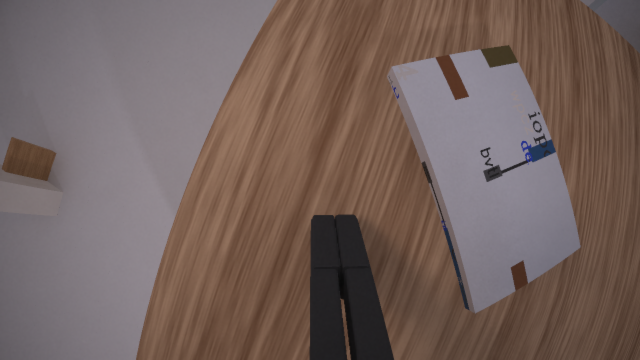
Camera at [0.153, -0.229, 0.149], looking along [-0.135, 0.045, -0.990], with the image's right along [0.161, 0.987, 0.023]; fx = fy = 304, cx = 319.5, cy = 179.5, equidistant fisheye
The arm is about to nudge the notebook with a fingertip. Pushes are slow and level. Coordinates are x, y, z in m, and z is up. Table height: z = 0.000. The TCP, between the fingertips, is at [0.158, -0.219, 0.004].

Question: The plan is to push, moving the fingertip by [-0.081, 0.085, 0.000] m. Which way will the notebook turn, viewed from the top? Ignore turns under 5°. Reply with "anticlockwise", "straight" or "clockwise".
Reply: clockwise

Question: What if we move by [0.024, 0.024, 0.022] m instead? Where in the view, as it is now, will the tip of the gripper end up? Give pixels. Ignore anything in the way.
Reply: [403, 278]
